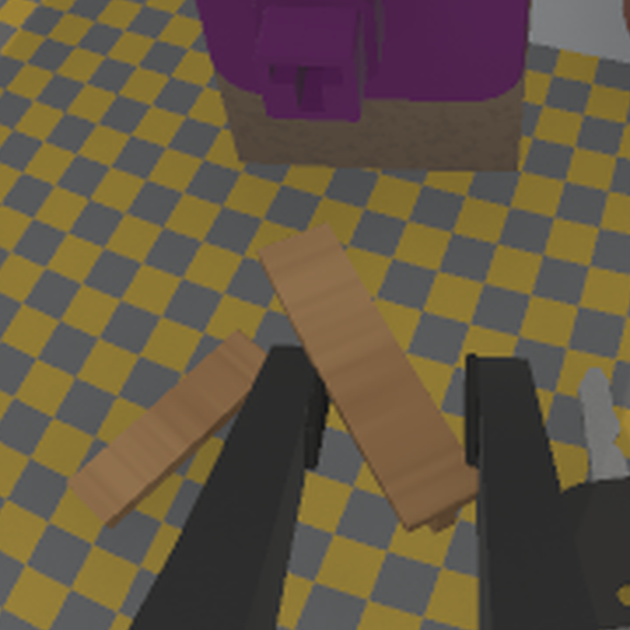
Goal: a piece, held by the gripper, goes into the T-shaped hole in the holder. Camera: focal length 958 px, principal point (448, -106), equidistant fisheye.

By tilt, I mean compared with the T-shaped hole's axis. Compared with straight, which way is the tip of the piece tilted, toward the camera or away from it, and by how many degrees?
Away from the camera, 7°

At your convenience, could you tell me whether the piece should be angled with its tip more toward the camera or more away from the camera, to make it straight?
Toward

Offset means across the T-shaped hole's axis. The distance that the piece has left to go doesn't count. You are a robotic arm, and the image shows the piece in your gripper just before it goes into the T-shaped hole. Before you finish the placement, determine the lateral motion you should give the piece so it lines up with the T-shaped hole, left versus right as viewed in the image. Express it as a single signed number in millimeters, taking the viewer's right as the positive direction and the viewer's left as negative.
-2 mm

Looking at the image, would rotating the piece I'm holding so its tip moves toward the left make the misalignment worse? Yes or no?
Yes

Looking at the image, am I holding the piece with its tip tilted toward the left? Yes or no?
Yes

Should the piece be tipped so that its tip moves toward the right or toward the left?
Its tip should move toward the right.
